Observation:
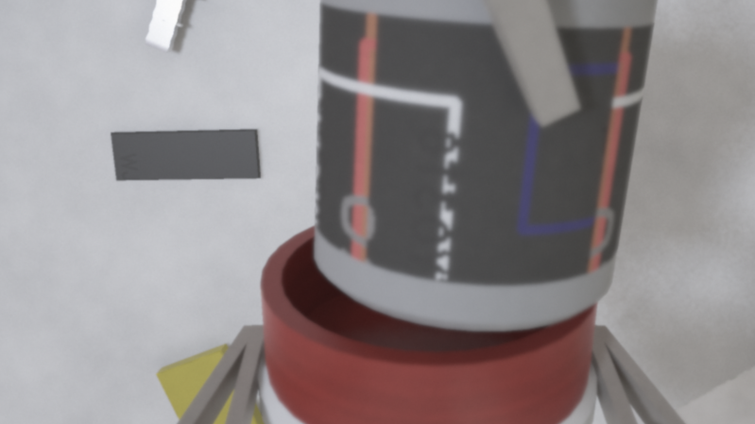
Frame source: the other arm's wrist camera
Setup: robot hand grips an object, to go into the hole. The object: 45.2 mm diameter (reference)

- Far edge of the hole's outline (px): [432, 213]
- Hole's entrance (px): [427, 270]
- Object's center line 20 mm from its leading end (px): [471, 141]
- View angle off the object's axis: 67°
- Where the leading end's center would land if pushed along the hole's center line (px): [459, 282]
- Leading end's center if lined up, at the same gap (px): [428, 254]
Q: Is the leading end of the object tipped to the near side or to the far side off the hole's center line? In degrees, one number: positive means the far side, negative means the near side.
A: -4
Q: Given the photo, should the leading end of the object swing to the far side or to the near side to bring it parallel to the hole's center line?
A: Far side
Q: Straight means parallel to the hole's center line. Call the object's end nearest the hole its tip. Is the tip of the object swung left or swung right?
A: It's swung left.
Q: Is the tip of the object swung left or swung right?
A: It's swung left.
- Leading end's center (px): [460, 266]
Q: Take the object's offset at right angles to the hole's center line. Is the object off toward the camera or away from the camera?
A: toward the camera
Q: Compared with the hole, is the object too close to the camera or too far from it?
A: Too close
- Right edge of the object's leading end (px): [594, 277]
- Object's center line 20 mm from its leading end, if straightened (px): [465, 143]
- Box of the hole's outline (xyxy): [281, 213, 576, 350]
